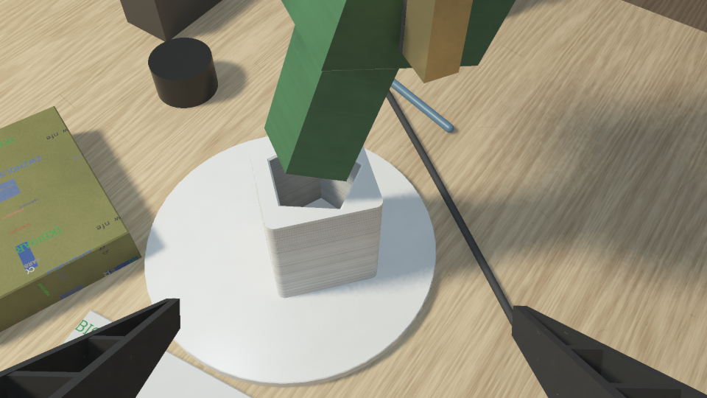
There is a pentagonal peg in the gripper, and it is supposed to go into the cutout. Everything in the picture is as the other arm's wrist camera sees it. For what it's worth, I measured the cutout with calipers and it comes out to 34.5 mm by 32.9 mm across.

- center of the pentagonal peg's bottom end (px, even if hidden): [312, 148]
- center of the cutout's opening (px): [313, 173]
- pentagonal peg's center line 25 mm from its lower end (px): [333, 94]
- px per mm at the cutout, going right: 2.7
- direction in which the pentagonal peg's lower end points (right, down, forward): [-0.31, 0.63, 0.71]
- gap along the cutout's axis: 14 mm
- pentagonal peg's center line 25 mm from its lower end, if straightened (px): [309, 96]
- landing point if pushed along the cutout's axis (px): [313, 173]

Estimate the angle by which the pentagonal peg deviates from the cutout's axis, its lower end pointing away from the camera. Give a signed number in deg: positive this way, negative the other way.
-4.0

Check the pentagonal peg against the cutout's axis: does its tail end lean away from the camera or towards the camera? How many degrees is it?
4.0° away

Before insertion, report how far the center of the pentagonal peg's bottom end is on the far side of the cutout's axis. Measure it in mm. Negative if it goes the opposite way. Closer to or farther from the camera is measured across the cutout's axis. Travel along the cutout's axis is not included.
0

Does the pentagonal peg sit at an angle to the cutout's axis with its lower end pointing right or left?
left

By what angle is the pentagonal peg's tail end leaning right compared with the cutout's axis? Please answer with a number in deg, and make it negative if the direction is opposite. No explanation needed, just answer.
+17.9

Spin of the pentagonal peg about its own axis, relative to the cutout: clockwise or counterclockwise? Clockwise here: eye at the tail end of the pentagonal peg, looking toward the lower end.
counterclockwise

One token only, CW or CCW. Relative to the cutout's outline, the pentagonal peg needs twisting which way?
CW
